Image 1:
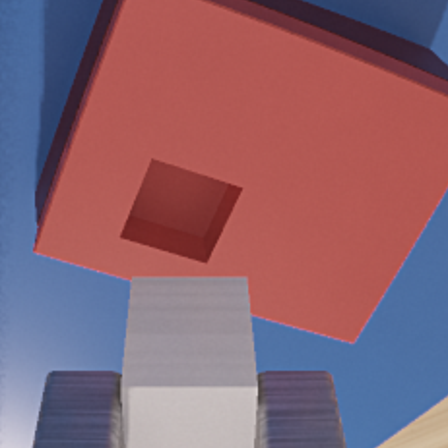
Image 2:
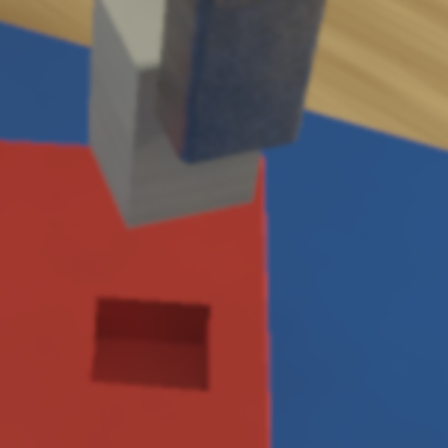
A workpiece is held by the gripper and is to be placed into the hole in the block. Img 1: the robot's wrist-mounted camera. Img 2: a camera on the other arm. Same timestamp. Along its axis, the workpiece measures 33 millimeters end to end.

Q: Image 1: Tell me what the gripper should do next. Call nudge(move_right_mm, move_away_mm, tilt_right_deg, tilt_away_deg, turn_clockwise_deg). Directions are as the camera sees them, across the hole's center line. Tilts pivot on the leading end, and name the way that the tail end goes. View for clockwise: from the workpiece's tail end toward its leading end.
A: nudge(0.1, 0.1, 3, 1, 21)
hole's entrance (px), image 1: (180, 213)
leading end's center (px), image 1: (189, 323)
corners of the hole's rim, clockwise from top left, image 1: (151, 158), (243, 187), (206, 263), (119, 237)
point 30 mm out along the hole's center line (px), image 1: (186, 283)
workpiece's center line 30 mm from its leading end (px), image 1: (189, 425)
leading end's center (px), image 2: (168, 171)
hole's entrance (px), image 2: (150, 342)
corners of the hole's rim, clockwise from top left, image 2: (96, 296), (210, 304), (208, 391), (88, 381)
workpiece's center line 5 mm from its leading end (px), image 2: (170, 149)
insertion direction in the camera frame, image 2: [0.02, 0.65, 0.76]
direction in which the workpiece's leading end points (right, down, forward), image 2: [0.03, 0.61, 0.79]
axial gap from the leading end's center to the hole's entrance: 4.43 cm
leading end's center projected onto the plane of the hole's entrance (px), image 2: (150, 342)
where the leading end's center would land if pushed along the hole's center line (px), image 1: (180, 212)
